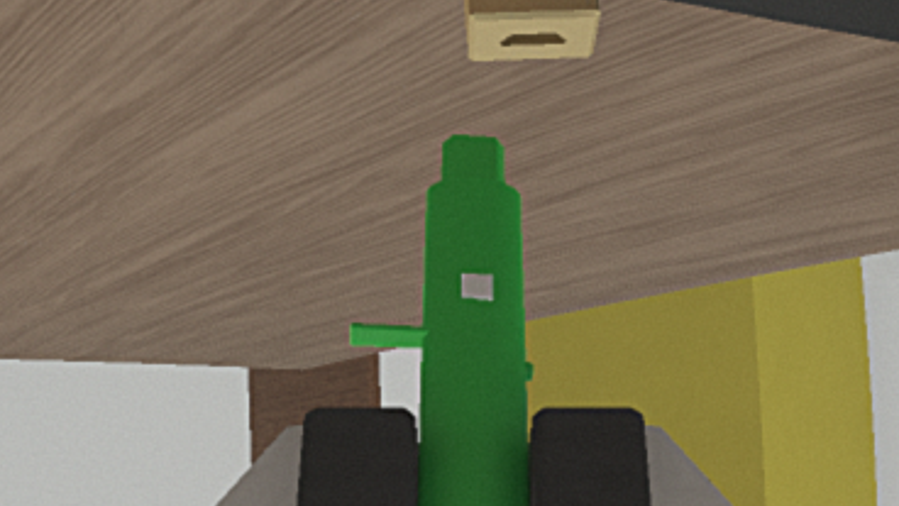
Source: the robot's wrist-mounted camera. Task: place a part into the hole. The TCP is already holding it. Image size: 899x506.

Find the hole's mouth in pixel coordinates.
[533, 39]
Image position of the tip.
[473, 139]
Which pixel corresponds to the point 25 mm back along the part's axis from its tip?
[473, 436]
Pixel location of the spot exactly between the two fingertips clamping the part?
[473, 439]
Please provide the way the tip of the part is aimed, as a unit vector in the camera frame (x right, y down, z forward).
[0.00, -0.88, 0.47]
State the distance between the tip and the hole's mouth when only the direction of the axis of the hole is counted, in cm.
0.9 cm
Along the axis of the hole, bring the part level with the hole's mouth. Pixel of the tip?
[465, 42]
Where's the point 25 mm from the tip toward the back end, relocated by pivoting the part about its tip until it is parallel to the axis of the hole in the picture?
[500, 477]
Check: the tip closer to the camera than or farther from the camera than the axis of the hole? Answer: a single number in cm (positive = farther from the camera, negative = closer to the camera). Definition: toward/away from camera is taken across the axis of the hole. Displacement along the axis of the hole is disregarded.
0.0
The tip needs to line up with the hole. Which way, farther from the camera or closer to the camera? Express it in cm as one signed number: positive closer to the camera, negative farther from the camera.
0.0
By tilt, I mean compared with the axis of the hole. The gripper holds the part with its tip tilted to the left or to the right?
The tip is tilted to the right.
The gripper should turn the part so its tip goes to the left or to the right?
So the tip goes to the left.
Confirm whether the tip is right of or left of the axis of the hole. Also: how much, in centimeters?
Left, 0.5 cm
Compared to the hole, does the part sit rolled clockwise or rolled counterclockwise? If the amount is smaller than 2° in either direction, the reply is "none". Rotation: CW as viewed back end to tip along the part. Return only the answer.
Clockwise
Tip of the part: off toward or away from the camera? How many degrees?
Away, 16°
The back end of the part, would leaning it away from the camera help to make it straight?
Yes
